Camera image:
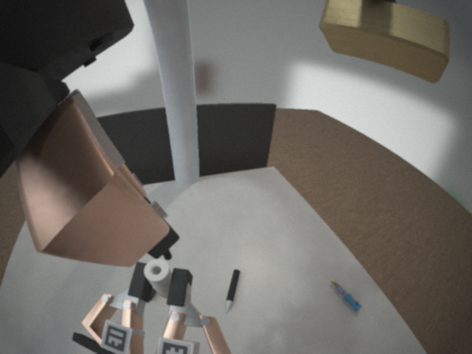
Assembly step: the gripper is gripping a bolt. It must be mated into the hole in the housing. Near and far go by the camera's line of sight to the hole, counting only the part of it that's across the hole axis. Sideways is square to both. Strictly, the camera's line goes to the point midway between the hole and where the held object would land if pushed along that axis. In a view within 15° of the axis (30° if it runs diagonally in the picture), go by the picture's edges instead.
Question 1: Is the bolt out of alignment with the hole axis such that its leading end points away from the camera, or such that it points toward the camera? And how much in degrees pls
Unclear from this view: somewhere between 32 degrees toward and 9 degrees away. I'd look again from closer, or from another side.
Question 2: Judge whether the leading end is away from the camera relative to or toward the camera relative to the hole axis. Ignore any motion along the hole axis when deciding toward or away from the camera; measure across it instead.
Toward
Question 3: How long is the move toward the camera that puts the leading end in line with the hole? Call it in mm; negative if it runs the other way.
-6.7
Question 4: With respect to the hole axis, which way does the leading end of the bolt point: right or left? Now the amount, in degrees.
Hard to tell from this view: probably between 17 degrees left and 17 degrees right. I'd look again from closer, or from another side.
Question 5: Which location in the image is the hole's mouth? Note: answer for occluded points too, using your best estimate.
[156, 269]
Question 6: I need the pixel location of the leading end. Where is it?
[168, 257]
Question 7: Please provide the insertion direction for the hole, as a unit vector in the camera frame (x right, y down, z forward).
[0.01, 0.83, 0.55]
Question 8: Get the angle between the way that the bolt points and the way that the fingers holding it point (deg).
18 degrees
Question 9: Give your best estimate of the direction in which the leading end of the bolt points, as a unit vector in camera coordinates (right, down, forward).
[0.00, 0.83, 0.56]
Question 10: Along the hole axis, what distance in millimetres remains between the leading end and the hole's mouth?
14.1 mm
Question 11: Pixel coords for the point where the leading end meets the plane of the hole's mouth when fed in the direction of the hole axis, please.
[175, 271]
